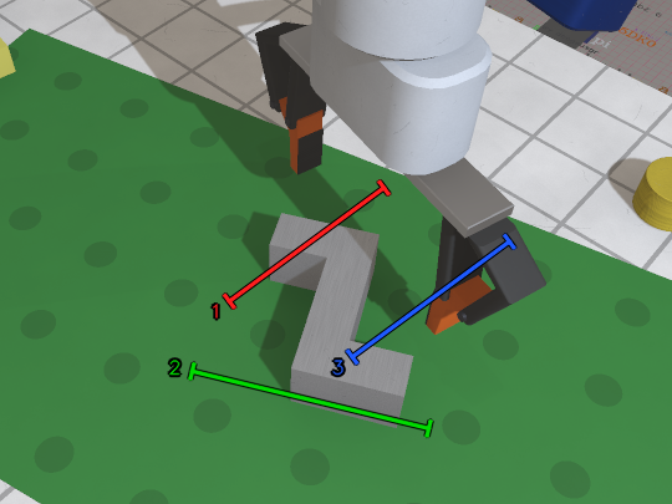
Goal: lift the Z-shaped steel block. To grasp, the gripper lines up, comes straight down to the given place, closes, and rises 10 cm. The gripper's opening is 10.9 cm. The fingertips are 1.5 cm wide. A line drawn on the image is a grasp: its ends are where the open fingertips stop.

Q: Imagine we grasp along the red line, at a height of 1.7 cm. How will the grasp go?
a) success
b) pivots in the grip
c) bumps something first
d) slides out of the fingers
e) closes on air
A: b
